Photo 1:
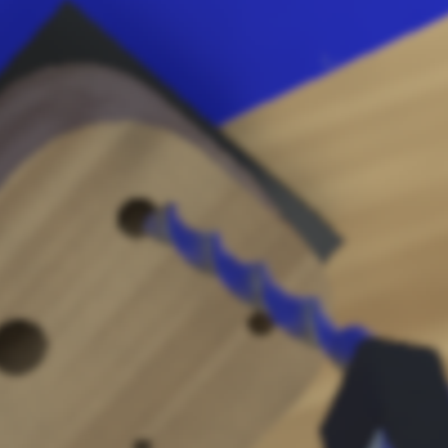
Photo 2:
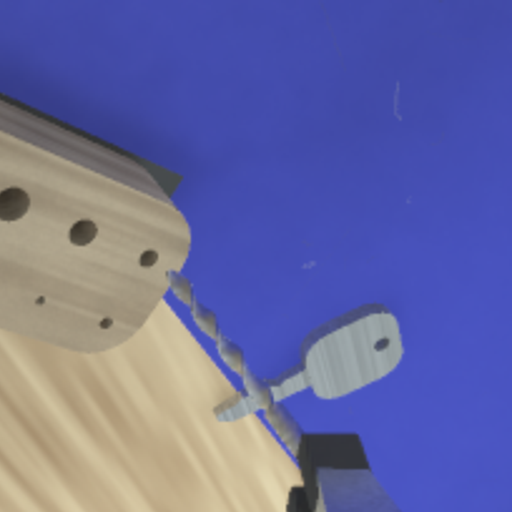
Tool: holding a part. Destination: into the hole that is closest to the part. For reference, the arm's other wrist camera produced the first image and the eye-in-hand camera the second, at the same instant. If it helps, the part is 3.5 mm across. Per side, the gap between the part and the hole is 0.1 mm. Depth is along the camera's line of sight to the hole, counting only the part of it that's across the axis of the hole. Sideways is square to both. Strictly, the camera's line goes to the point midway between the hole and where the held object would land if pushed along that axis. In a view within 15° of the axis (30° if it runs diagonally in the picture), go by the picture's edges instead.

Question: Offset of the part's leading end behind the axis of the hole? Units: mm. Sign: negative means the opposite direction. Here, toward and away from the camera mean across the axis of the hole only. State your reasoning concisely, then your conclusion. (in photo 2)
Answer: Photo 2: leading end at [172, 274], hole at [148, 258]
Photo 1: leading end at [160, 217], hole at [137, 217]
Let g be the gap along the axis, d the offset away from photo 2's camera, and s the offset to the right in photo 2
s ≈ 1.8 mm
In photo 2 it looks 4.7 mm out along the axis: 0.64 g + 0.77 d - 0.01 s = 4.7
In photo 1 it looks 1.5 mm across the axis (right is positive): 0.98 d + 0.18 s = 1.5
Solving: g = 5.9 mm, d = 1.2 mm
So: +1.2
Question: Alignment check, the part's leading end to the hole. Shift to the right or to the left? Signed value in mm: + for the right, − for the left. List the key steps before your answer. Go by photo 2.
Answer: Leading end at [172, 274], hole at [148, 258]
Gap along the axis ≈ 6.0 mm
Pushed straight in, it lands at [159, 256]
Its miss has a component of 10.0 px to the right
Scale that way ≈ 5.59 px/mm
Offset = 10.0 / 5.59 = 1.8 mm
So: -1.8
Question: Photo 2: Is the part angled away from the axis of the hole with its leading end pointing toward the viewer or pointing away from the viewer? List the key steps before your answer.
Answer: Leading end at [172, 274]
30 mm back along its center line: [259, 390]
If it were straight, that would be at [247, 375]
The difference has a component of 21.4 px away from the viewer
At about 4.24 px/mm, that's 21.4 / 4.24 = 5.0 mm
Its back end leans asin(5.0 / 30) = 10° that way, so its leading end points toward the viewer
So: toward
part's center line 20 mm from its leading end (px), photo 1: [263, 288]
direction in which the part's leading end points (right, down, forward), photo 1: [-0.30, -0.25, 0.92]
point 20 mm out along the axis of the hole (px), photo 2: [193, 321]
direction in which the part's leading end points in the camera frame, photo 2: [-0.43, -0.68, 0.60]
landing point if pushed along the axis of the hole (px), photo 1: [143, 193]
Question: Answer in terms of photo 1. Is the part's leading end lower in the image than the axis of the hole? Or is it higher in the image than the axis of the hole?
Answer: higher
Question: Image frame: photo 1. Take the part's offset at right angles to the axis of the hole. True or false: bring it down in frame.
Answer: True
